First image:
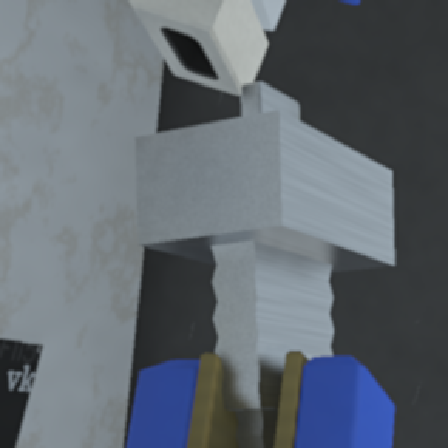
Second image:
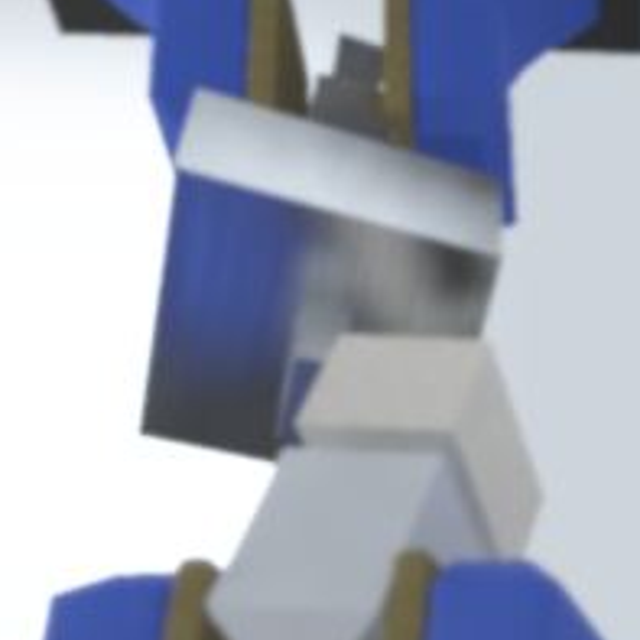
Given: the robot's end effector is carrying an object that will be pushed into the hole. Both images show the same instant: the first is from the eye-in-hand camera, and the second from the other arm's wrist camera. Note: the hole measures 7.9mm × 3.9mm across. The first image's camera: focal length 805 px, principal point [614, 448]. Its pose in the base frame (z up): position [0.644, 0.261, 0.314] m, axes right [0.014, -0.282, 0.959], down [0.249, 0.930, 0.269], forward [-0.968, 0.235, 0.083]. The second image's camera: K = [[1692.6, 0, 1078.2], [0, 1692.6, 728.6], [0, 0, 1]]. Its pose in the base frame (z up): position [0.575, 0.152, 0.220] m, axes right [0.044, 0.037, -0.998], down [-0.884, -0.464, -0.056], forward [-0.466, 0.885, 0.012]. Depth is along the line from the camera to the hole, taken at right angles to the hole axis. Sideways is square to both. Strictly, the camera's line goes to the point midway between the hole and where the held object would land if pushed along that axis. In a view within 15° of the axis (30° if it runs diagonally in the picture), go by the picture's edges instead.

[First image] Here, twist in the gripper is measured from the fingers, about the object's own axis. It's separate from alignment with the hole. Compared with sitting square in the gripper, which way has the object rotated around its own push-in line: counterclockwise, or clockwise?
It has rotated counterclockwise, by 18 degrees.

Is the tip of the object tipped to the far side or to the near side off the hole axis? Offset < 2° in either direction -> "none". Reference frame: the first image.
none

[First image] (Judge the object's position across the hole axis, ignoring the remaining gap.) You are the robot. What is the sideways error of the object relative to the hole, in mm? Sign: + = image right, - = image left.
+9.0 mm

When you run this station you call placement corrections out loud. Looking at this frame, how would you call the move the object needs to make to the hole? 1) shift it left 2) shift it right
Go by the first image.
1

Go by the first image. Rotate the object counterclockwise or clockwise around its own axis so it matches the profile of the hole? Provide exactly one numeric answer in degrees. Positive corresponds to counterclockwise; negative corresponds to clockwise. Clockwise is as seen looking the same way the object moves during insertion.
-26

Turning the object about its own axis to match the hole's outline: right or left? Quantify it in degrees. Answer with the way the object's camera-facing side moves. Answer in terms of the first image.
right, 26°

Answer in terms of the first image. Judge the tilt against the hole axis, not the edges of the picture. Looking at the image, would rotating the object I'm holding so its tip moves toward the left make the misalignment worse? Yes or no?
Yes
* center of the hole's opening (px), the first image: [190, 54]
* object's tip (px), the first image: [270, 94]
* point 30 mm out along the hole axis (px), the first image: [92, 288]
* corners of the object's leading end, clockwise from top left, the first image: [238, 84], [259, 80], [301, 104], [281, 108]
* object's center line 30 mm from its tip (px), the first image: [277, 347]
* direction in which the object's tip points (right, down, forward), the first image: [-0.02, -1.00, 0.00]
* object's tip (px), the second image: [309, 405]
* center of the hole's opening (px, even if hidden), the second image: [448, 415]
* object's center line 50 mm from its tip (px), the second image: [352, 92]
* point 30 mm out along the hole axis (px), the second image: [564, 138]
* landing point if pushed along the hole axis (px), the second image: [303, 418]
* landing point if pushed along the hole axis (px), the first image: [274, 85]

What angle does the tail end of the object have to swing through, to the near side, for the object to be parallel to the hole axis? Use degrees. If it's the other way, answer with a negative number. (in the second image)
18

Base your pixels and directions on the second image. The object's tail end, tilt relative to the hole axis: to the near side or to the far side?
far side
